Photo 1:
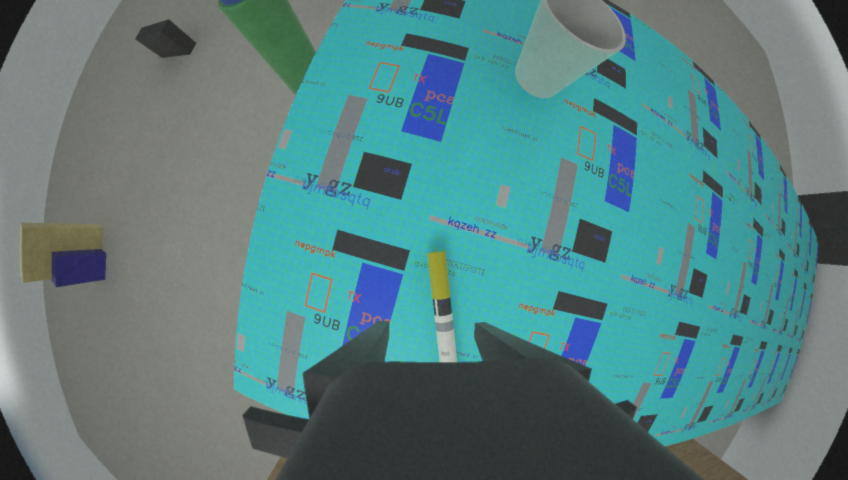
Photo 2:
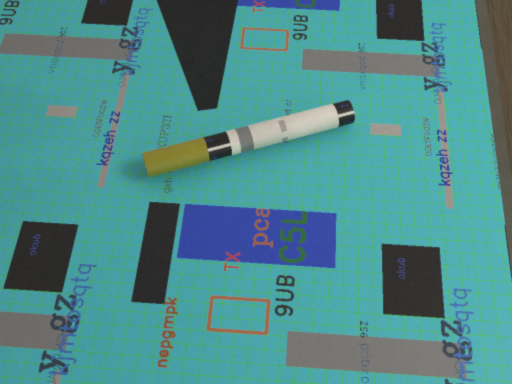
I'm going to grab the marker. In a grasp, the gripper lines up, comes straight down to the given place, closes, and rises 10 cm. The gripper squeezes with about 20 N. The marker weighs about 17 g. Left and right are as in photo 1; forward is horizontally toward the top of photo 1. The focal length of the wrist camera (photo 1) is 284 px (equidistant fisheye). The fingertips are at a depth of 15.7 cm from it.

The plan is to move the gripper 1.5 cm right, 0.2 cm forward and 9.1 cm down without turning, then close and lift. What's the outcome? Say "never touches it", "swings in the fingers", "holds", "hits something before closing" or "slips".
holds

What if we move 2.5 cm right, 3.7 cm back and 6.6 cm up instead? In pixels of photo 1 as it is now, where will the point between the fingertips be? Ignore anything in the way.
[498, 454]

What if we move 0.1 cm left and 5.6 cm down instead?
[427, 305]

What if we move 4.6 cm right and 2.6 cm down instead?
[498, 314]

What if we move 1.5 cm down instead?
[430, 321]
